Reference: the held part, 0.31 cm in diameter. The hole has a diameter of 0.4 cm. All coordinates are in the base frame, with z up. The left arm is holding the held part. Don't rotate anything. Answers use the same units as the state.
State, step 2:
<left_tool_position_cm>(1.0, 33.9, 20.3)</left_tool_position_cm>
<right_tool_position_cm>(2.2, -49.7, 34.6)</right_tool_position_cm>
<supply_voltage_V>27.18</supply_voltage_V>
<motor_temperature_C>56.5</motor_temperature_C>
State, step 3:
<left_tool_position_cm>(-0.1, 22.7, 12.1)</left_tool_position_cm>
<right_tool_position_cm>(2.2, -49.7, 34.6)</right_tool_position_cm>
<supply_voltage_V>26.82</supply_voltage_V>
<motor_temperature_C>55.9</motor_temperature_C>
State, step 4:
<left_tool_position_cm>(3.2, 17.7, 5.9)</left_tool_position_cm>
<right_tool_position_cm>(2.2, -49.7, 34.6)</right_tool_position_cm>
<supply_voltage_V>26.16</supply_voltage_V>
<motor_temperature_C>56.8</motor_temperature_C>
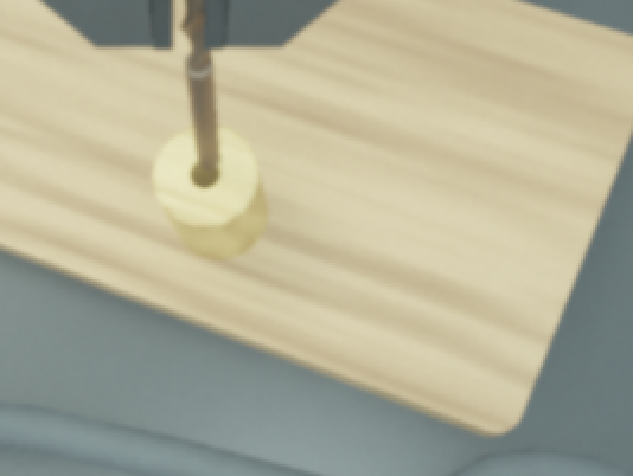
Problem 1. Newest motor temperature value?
56.8 C
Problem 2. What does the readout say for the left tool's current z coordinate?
5.9
